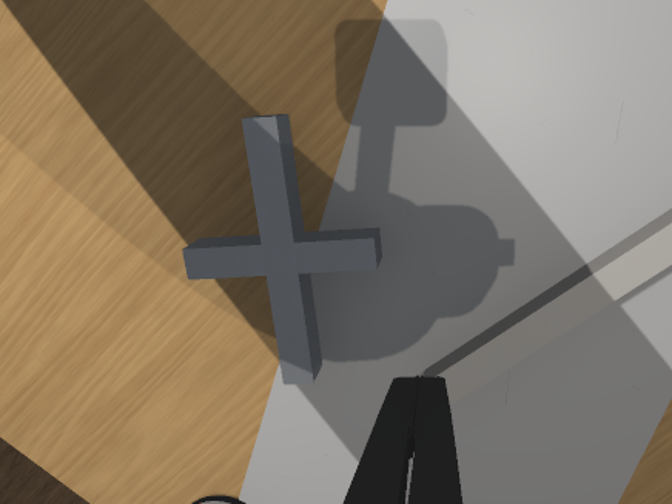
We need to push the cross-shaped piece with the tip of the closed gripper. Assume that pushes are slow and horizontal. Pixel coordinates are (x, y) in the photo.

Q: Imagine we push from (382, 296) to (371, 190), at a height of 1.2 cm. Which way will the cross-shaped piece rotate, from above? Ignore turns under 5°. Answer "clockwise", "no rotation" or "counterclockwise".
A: counterclockwise
